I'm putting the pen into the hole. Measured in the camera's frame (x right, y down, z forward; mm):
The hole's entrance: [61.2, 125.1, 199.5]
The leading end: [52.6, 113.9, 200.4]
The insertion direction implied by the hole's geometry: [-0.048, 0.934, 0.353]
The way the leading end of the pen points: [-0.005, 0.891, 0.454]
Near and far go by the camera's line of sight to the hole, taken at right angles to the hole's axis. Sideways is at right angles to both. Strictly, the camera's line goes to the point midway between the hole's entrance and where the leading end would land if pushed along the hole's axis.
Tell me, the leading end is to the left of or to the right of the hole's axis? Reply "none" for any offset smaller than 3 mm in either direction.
left

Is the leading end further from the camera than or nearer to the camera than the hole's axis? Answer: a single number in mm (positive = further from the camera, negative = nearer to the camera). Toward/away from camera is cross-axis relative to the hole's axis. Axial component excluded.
1

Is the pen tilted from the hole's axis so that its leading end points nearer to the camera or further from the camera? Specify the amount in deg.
further, 7 degrees
